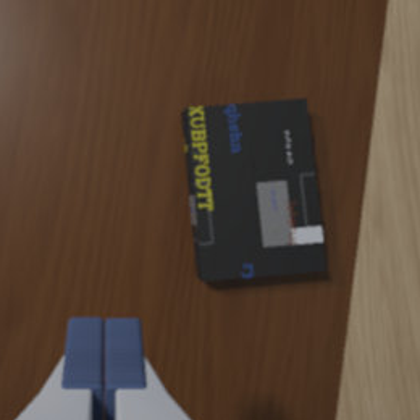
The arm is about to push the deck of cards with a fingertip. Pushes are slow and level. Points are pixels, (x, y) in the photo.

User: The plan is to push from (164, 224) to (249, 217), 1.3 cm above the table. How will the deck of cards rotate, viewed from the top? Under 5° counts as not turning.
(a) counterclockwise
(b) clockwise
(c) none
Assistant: a
